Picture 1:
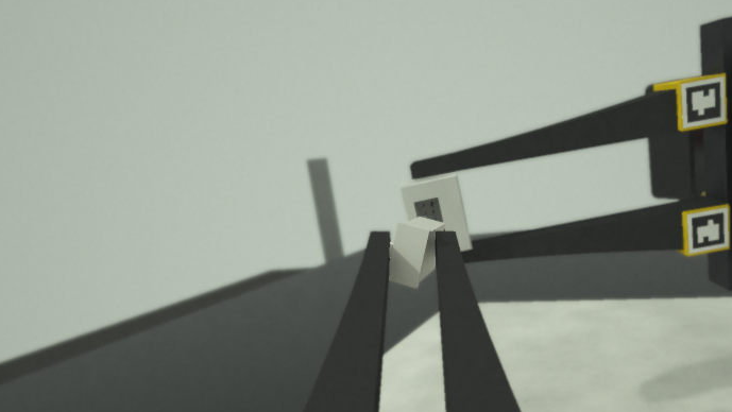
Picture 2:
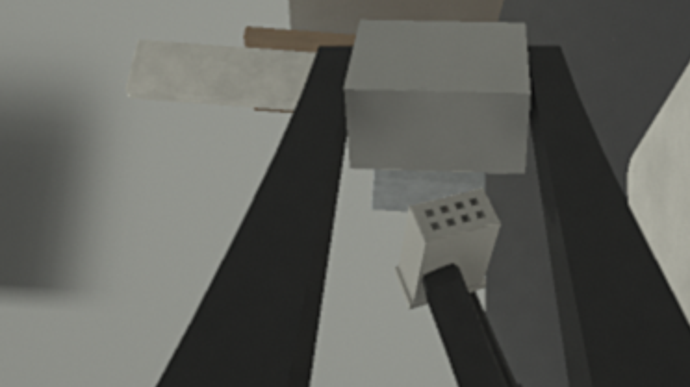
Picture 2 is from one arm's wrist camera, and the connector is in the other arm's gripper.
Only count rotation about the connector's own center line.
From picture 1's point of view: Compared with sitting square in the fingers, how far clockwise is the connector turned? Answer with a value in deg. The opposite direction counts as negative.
13
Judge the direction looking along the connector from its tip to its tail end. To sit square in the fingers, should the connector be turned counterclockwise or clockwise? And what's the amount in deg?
13 degrees clockwise
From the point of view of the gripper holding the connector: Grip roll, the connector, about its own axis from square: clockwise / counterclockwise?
clockwise
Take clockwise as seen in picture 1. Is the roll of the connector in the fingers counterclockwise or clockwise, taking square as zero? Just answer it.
clockwise
